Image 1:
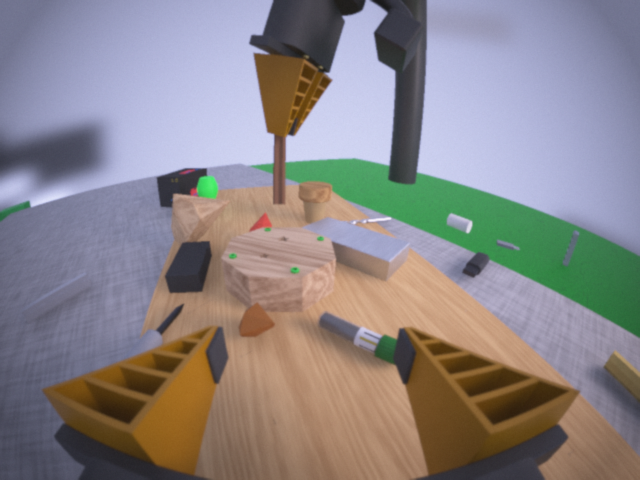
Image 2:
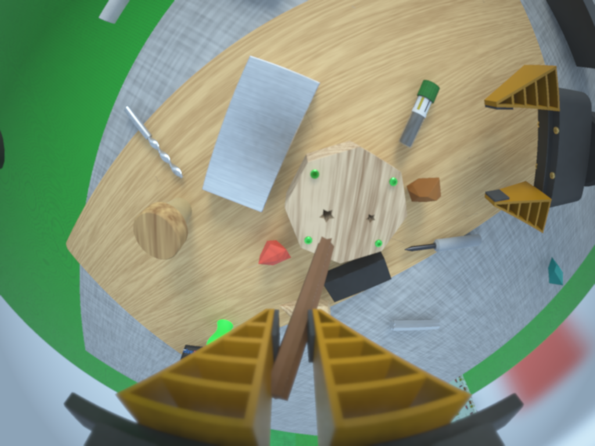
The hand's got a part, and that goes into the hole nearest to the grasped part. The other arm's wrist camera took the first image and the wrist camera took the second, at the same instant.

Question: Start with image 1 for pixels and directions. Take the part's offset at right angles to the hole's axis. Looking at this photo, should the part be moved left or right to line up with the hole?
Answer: It should be moved right.
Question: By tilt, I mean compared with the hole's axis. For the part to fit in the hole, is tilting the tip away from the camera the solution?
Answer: Yes
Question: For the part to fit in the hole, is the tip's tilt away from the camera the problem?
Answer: No
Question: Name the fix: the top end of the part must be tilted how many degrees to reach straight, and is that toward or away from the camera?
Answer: 18 degrees toward the camera
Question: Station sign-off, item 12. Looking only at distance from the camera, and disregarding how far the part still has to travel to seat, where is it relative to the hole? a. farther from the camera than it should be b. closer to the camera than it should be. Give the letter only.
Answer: a
